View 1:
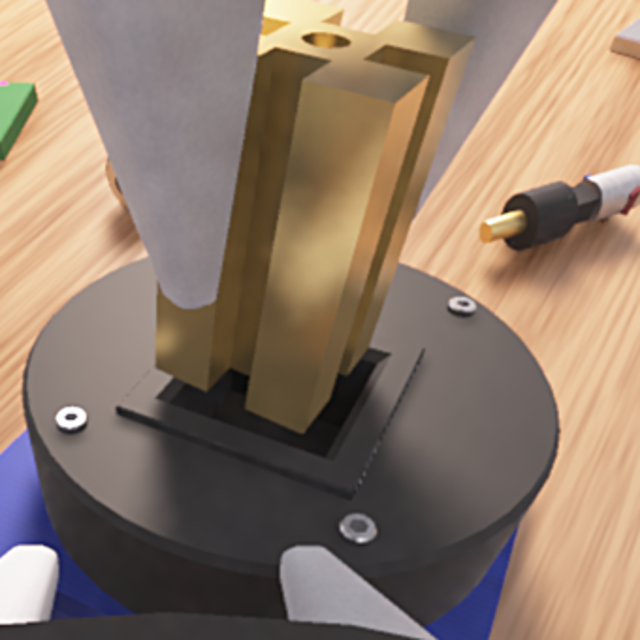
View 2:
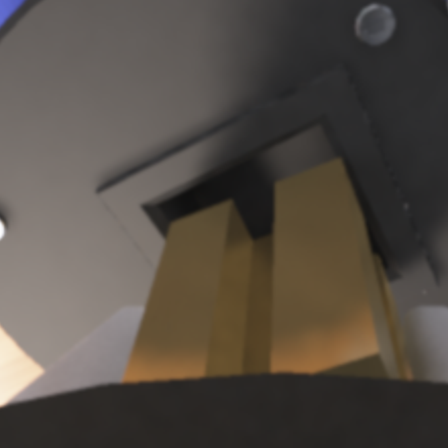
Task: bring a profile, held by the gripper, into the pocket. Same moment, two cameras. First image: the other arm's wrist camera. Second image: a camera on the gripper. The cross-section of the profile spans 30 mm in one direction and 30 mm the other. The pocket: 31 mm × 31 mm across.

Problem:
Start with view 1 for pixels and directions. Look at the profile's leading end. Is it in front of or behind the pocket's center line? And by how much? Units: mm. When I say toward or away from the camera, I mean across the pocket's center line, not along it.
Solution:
0.3 mm behind
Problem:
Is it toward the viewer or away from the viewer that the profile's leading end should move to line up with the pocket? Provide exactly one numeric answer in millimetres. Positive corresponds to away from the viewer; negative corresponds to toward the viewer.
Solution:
-0.3
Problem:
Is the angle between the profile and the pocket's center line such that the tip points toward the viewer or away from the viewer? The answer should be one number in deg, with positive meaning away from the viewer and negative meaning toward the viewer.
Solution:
1
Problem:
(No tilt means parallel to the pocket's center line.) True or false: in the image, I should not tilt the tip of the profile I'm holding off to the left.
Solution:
True
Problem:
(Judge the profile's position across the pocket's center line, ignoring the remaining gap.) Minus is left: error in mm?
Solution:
-2.9 mm
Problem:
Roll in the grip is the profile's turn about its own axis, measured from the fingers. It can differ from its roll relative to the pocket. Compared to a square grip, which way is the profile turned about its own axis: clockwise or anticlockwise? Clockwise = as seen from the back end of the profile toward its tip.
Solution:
Anticlockwise
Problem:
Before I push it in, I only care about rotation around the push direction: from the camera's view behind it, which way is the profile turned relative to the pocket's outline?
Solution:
Clockwise
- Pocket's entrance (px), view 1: (277, 375)
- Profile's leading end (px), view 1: (265, 357)
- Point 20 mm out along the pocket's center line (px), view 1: (293, 275)
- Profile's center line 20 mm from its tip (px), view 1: (284, 254)
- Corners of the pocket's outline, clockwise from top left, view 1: (238, 314), (380, 355), (326, 451), (168, 395)
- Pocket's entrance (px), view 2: (277, 242)
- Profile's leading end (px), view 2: (288, 264)
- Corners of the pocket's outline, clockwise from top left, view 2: (154, 209), (320, 128), (391, 273), (243, 333)
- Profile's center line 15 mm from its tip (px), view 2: (288, 314)
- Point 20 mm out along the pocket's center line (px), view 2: (279, 312)
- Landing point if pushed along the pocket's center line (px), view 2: (287, 253)
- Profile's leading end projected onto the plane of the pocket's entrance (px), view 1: (262, 372)
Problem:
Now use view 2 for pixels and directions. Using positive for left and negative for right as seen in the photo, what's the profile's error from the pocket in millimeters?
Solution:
-1.7 mm
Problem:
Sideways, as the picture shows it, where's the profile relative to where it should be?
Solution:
Too far right
